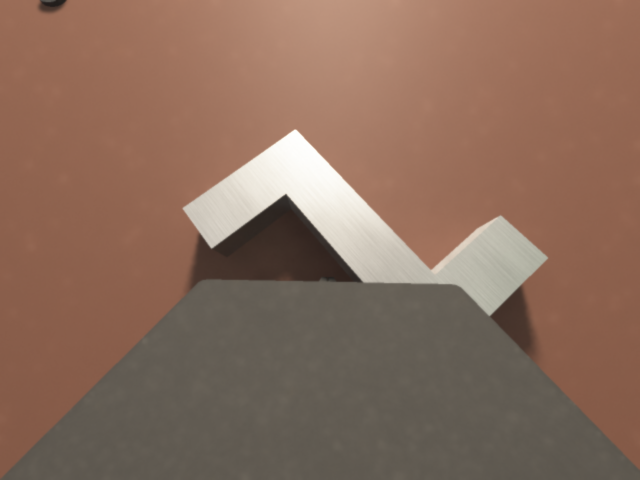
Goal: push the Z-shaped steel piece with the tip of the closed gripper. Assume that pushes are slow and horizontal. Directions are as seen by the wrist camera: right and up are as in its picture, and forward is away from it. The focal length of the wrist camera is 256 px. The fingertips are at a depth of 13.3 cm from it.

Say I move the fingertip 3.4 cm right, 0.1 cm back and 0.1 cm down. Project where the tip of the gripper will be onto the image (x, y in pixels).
[394, 283]

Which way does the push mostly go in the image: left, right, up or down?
right

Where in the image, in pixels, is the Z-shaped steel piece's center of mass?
[354, 237]

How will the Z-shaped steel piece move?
It slides, and turns counterclockwise by about 10° (seen from above).

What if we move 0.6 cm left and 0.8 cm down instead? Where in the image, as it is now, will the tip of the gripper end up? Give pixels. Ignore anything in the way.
[316, 295]

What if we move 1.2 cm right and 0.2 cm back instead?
[351, 280]
